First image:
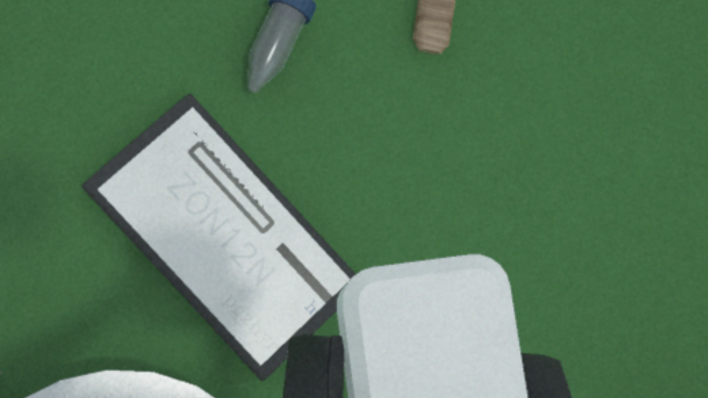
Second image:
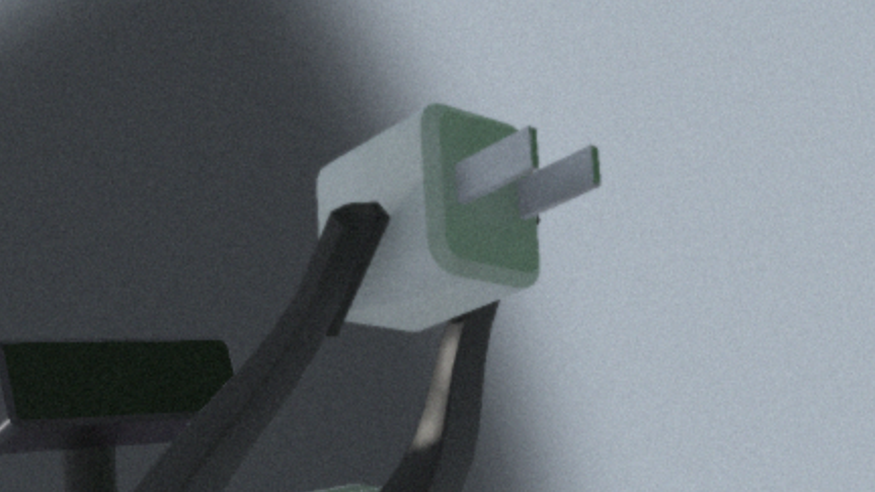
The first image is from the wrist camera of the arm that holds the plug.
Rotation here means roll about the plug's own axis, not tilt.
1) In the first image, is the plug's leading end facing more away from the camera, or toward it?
away

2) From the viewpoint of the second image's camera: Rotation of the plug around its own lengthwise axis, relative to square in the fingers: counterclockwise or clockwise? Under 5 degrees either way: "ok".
clockwise
